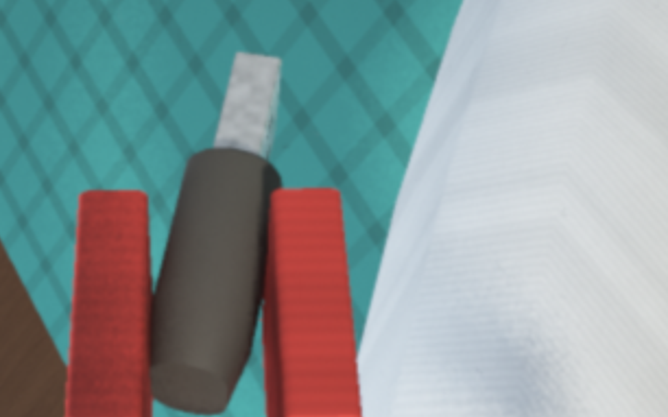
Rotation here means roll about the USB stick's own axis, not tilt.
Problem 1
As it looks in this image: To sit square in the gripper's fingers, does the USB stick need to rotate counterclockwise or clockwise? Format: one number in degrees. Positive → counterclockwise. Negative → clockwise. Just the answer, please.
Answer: -1
